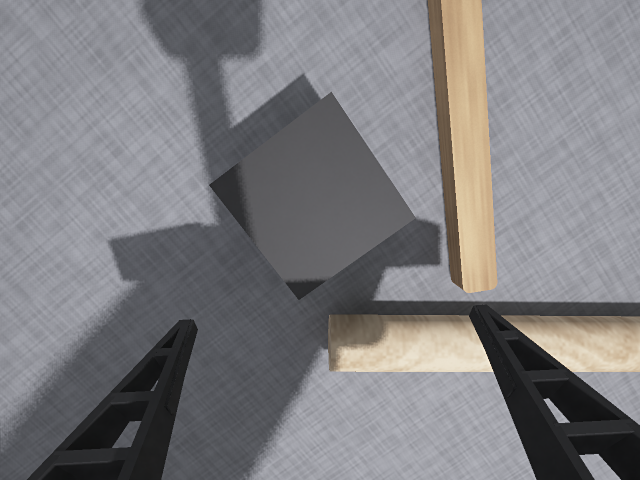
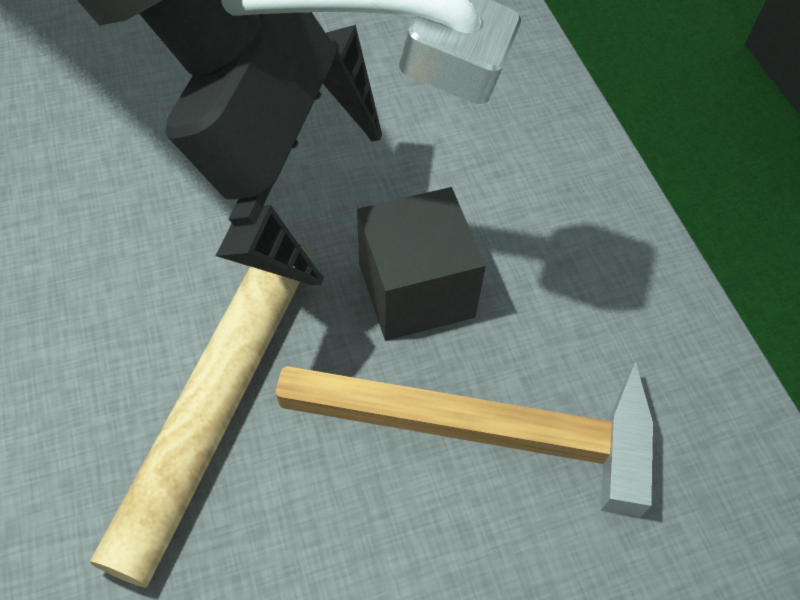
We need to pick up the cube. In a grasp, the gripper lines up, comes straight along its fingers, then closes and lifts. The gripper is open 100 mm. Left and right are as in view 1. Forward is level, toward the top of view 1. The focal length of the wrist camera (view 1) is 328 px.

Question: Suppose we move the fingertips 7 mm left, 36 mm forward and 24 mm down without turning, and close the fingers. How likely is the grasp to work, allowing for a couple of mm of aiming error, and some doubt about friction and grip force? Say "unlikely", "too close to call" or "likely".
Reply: too close to call

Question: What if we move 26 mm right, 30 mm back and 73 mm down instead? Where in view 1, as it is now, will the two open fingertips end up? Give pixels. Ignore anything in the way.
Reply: [285, 317] and [451, 308]

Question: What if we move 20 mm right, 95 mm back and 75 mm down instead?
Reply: [278, 413] and [434, 404]

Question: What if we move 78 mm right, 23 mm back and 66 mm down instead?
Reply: [375, 310] and [546, 301]
